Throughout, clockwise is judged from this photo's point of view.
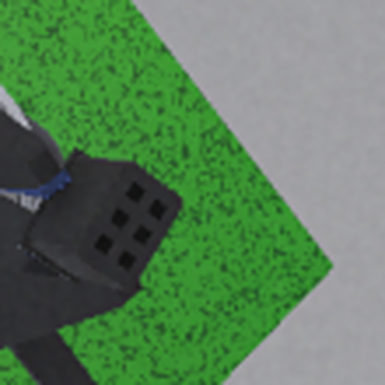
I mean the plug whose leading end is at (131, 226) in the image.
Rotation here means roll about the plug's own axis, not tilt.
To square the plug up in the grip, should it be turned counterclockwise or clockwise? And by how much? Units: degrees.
clockwise, 19°
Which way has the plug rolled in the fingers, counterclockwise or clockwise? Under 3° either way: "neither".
counterclockwise
